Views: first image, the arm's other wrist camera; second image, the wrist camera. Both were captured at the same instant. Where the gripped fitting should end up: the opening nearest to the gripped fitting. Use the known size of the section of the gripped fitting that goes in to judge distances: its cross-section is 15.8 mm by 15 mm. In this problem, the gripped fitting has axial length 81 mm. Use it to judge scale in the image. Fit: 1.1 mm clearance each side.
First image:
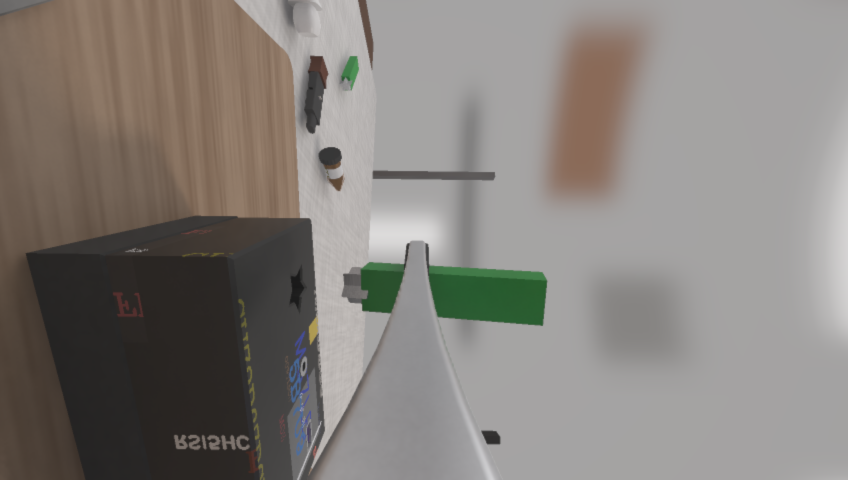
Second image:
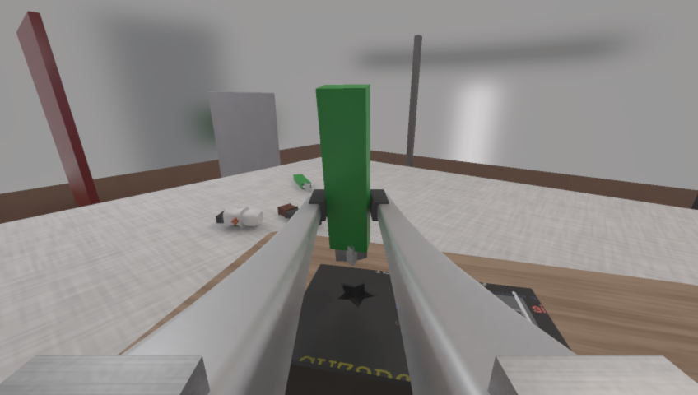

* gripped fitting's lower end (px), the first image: (347, 284)
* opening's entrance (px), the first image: (297, 289)
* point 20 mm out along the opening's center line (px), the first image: (344, 289)
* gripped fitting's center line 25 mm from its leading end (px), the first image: (404, 288)
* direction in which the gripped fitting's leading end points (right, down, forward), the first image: [-0.99, -0.05, 0.16]
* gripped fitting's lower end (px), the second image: (351, 256)
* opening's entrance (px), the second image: (355, 292)
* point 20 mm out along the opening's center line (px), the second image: (355, 260)
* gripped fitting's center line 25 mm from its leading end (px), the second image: (349, 214)
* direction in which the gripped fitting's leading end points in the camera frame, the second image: [0.04, 0.88, 0.48]
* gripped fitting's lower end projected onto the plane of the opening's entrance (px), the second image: (351, 292)
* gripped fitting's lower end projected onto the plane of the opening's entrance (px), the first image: (297, 284)
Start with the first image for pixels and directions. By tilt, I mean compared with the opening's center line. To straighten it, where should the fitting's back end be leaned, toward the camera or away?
It should be leaned away from the camera.
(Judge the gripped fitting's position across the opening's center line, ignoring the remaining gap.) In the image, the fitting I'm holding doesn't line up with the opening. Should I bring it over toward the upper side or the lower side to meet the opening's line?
lower
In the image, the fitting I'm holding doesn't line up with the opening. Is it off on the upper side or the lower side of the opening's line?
upper
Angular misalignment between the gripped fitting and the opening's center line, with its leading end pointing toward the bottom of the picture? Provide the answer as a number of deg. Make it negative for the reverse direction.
-3.2
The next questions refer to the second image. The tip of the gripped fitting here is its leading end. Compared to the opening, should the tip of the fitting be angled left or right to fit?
Left.
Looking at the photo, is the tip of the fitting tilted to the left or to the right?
To the right.
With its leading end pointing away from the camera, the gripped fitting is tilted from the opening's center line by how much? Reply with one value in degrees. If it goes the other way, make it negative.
9.3
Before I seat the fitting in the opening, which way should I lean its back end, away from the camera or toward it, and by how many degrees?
Away from the camera, by 9.3 degrees.
